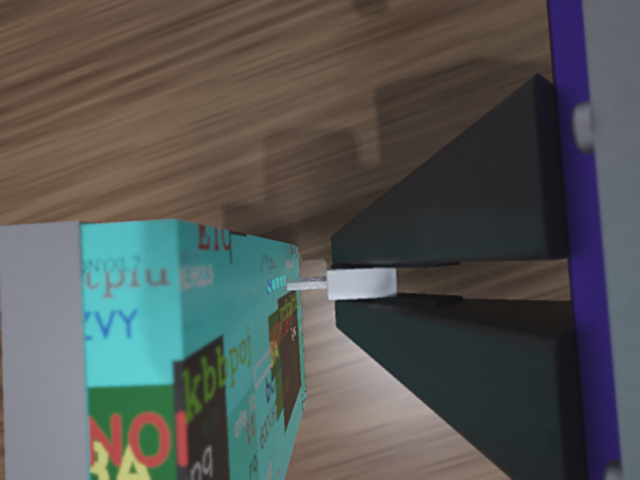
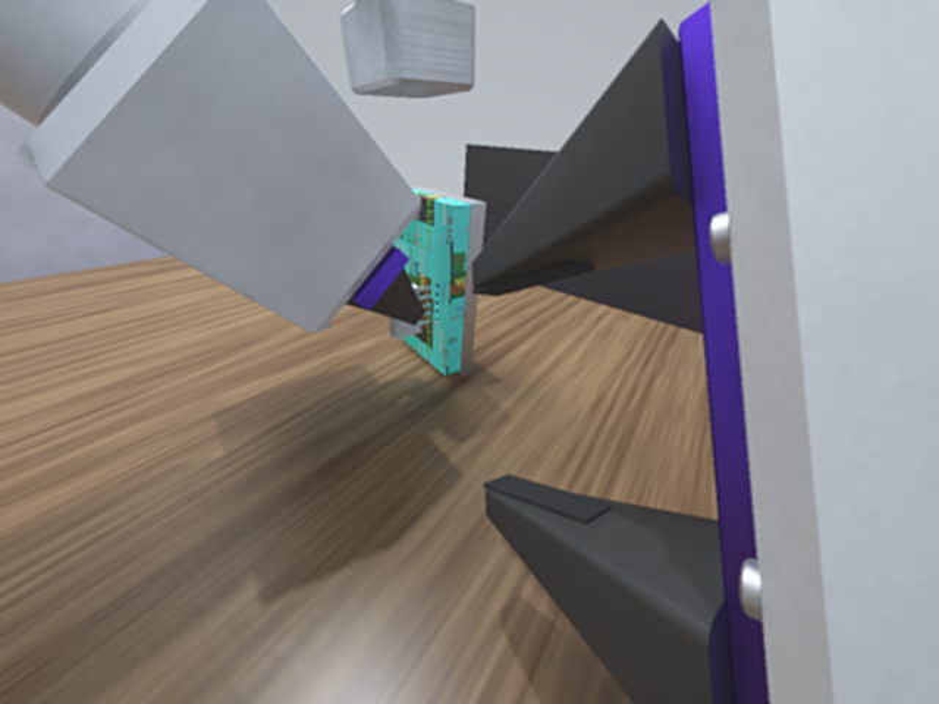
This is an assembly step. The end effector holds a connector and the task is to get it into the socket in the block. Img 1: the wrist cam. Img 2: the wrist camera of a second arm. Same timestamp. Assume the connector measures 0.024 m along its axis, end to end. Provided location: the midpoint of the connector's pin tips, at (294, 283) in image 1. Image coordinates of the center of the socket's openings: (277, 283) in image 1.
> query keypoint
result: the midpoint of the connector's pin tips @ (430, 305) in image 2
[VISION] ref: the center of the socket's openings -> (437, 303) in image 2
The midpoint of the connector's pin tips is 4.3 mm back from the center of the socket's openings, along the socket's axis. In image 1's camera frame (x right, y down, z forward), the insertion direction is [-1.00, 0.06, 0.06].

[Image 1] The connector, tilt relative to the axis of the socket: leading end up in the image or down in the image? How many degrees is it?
0.1° up

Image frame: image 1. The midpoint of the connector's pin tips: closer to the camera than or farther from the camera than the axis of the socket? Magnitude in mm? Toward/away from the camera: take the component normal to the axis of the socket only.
0.3 mm closer

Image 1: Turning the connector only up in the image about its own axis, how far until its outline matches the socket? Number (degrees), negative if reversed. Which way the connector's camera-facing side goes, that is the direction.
0.0
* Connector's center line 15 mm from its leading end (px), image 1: (353, 279)
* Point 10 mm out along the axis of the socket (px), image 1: (316, 281)
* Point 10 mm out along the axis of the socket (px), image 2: (421, 307)
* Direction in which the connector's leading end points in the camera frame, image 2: [0.78, -0.29, 0.56]
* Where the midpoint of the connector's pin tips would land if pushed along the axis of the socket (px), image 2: (437, 303)
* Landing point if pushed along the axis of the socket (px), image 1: (277, 283)
